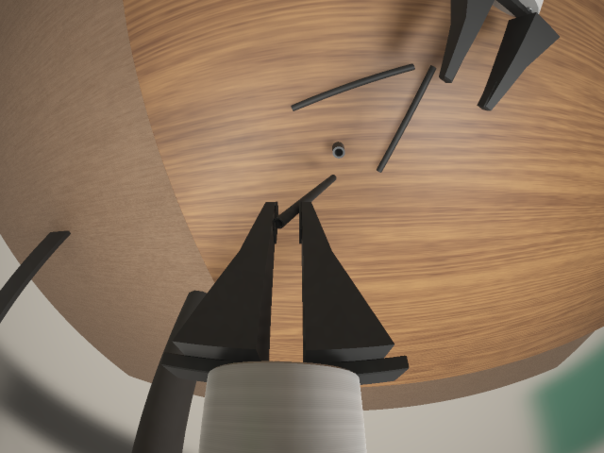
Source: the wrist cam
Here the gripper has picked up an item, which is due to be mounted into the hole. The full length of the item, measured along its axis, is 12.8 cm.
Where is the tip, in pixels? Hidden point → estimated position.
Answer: (333, 177)
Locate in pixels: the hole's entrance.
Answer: (338, 152)
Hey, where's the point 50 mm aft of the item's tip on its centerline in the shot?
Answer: (318, 189)
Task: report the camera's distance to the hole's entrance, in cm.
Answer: 26.7 cm
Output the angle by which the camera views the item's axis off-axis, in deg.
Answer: 18°
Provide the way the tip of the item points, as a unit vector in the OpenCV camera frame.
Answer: [0.34, -0.36, 0.87]
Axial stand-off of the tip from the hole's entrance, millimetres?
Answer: Can't tell exactly at this size: probably 0 to 25 mm. A closer look would settle it.
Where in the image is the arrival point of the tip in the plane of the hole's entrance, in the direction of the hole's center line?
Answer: (333, 172)
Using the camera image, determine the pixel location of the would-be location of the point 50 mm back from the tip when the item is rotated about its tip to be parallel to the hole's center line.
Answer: (334, 204)
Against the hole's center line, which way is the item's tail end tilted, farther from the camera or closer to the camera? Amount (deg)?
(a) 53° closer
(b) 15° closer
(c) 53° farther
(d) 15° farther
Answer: b
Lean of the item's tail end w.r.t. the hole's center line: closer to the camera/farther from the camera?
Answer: Closer
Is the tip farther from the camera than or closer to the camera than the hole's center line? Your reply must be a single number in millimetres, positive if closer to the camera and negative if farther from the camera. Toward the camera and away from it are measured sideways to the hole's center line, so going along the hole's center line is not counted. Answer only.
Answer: -22
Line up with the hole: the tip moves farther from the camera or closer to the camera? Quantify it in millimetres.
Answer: Closer, 22 mm
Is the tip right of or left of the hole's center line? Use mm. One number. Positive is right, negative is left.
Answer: -7
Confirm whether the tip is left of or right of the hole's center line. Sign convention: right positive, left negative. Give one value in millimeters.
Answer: -7
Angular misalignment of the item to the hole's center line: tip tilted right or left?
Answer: Right
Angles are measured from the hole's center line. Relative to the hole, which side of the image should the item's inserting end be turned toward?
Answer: Left
